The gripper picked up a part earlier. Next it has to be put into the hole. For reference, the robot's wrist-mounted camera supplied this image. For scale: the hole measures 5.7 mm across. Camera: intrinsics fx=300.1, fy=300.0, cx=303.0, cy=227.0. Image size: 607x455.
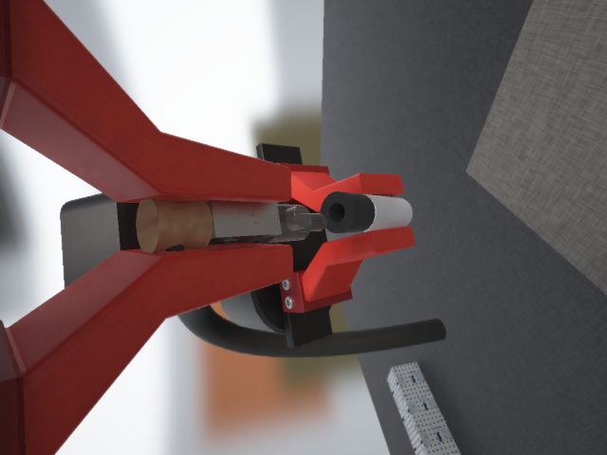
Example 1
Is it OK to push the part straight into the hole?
Not yet. Move the part 3 mm up in the image and 3 mm closer to the camera. Then slide it straight in.
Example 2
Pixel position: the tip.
[323, 222]
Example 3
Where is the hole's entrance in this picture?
[336, 212]
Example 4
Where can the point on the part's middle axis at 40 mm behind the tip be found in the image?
[191, 224]
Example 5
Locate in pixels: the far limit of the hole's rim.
[328, 212]
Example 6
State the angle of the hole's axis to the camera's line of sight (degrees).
36°
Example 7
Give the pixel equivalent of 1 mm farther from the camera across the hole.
2.8
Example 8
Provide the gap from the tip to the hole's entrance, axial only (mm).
3 mm
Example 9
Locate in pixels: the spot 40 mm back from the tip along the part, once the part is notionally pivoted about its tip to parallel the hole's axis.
[191, 224]
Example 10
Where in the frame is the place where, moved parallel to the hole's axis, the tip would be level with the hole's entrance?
[329, 221]
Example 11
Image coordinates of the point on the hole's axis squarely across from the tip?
[330, 212]
